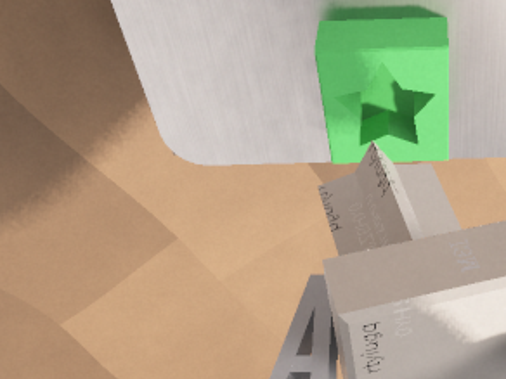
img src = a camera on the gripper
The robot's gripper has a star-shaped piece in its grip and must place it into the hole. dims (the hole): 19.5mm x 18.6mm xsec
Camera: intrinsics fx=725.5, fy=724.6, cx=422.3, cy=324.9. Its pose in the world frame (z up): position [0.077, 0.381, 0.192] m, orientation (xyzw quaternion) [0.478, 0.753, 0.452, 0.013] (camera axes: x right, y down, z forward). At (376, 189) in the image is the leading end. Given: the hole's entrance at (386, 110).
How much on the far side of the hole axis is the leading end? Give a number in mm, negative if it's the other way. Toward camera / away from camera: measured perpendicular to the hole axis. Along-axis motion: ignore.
-3.8
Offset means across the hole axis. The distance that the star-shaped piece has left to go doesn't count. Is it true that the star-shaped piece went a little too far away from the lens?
No
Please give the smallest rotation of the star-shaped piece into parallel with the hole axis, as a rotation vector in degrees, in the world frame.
[13, 9, -1]
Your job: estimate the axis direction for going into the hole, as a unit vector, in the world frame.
[-0.25, 0.32, -0.91]
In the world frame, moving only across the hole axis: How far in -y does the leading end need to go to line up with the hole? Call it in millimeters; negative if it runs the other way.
-2.8
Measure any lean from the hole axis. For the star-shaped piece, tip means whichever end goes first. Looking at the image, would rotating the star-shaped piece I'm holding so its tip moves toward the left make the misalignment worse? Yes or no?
Yes
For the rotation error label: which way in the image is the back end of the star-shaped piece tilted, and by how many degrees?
Right, 16.1°
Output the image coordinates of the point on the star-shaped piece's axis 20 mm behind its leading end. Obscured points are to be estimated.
(409, 275)
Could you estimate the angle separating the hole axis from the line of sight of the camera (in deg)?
33.9
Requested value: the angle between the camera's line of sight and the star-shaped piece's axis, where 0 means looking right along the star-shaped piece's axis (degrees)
42.1
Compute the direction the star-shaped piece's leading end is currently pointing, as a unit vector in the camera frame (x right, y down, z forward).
[-0.28, -0.75, 0.60]
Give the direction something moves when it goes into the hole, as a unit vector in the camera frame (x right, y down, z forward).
[0.00, -0.77, 0.64]
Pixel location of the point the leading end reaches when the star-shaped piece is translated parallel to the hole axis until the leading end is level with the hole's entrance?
(381, 92)
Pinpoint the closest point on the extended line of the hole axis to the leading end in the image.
(381, 207)
